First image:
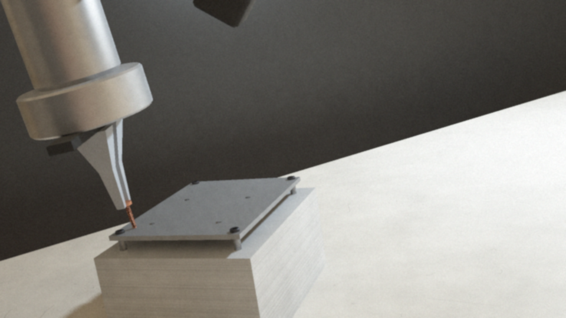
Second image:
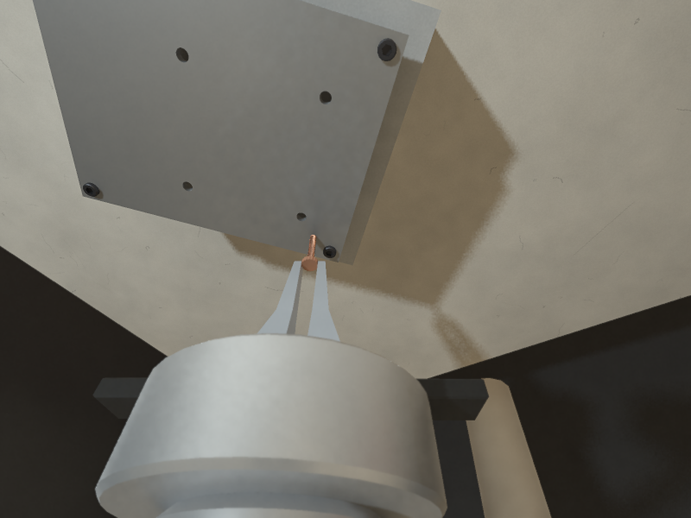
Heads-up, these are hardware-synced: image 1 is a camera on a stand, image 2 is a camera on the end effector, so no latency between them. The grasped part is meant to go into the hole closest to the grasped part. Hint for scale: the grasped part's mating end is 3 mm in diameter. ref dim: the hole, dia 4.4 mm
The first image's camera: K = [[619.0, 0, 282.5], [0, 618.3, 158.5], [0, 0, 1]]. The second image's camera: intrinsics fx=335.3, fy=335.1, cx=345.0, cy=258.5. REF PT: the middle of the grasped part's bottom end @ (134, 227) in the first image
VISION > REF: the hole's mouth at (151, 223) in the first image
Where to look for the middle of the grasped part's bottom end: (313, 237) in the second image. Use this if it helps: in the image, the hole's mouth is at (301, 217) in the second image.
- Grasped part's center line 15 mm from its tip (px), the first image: (127, 207)
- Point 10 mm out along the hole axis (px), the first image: (148, 210)
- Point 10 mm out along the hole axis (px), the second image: (296, 228)
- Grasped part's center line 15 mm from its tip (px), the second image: (310, 258)
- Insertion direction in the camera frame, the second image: [0.09, -0.60, 0.80]
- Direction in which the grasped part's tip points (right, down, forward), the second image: [0.01, -0.67, 0.74]
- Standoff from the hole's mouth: 0.3 mm
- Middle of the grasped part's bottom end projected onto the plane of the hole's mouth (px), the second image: (313, 236)
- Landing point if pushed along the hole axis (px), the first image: (134, 228)
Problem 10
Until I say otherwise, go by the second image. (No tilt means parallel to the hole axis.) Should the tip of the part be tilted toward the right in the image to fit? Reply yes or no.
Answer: yes
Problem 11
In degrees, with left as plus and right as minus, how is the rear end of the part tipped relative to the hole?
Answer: -6°
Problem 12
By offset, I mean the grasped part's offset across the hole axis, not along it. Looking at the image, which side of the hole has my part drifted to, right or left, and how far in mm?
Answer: Right, 8.1 mm
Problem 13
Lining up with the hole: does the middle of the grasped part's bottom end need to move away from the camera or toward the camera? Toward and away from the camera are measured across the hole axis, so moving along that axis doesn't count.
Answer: Toward
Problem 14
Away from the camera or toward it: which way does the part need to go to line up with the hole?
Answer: toward
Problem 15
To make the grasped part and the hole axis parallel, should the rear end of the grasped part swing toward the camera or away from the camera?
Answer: Toward
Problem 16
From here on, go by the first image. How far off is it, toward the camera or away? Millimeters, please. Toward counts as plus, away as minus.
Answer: +0.9 mm
